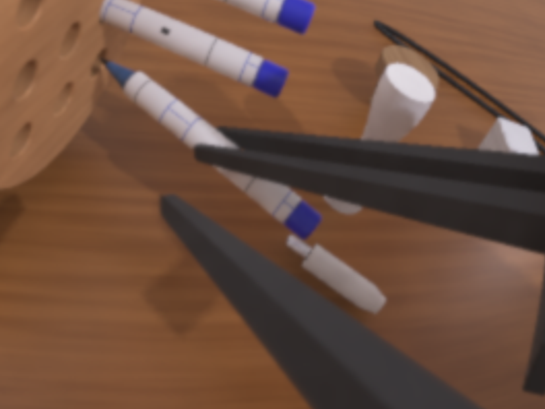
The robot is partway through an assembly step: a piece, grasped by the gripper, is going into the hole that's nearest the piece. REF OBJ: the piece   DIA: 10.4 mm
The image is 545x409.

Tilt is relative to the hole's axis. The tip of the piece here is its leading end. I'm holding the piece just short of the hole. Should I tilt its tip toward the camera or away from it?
Toward the camera.
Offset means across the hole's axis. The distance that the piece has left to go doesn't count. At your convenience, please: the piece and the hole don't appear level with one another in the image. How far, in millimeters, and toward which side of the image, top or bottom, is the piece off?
Toward the top, 2 mm
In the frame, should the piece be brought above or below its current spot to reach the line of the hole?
Below
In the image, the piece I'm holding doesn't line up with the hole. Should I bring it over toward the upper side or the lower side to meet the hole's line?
lower
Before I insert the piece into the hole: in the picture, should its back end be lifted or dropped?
Lifted
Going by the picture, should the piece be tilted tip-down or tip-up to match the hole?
tip-down
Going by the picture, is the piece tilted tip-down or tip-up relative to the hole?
tip-up
